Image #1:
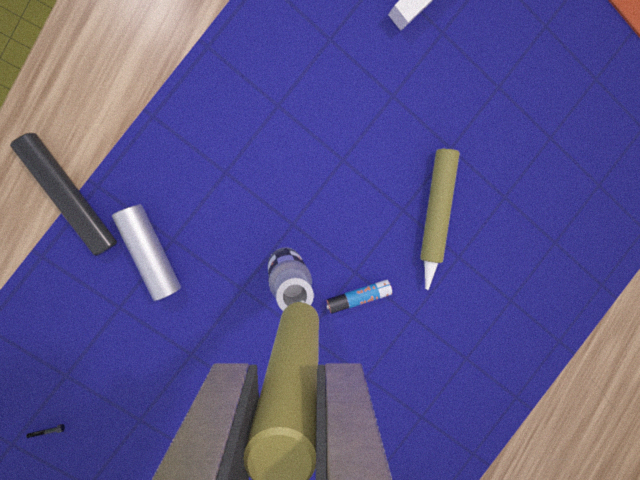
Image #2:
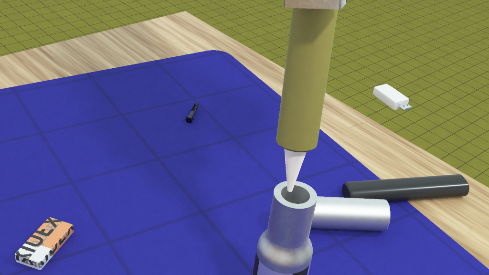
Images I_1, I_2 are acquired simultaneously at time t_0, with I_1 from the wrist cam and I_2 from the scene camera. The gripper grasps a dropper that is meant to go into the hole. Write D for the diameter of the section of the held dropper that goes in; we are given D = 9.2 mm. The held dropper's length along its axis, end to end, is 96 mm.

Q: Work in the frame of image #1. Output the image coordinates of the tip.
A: [302, 302]
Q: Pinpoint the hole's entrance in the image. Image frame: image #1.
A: [295, 296]
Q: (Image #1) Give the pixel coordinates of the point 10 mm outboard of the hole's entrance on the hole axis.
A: [296, 302]
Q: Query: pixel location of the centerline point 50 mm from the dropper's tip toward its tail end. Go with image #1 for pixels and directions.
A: [294, 355]
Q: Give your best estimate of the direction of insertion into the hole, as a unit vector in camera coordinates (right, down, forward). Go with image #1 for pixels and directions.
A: [-0.15, -0.10, 0.98]
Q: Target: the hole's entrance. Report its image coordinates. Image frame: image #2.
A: [295, 194]
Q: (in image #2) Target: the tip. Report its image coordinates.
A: [289, 190]
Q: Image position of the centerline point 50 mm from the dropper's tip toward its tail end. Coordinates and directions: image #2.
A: [307, 66]
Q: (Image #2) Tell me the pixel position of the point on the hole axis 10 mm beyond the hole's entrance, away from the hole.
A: [299, 173]
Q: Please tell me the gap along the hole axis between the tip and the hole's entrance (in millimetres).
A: 3.3 mm
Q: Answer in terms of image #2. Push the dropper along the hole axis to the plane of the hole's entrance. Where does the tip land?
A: [288, 197]
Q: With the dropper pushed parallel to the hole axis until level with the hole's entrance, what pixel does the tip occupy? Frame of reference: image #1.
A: [301, 300]
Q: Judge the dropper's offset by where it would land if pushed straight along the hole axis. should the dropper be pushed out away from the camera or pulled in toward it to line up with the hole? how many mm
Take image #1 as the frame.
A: pulled in toward the camera, 2.8 mm
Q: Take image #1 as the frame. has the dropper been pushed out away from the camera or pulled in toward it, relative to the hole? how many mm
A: pushed out away from the camera, 2.8 mm
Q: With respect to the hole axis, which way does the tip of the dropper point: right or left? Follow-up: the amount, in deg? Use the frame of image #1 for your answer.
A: Right, 9°
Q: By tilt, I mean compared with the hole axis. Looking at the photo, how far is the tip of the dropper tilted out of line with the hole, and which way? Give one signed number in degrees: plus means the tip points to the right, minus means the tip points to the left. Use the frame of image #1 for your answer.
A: 9°
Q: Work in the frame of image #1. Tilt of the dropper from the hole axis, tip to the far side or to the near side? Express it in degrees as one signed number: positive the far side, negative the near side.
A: -1
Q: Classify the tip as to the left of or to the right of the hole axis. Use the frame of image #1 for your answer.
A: Right
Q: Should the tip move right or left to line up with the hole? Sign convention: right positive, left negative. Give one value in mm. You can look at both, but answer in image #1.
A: -2.3
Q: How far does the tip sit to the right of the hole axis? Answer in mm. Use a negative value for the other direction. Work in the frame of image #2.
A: -2.4
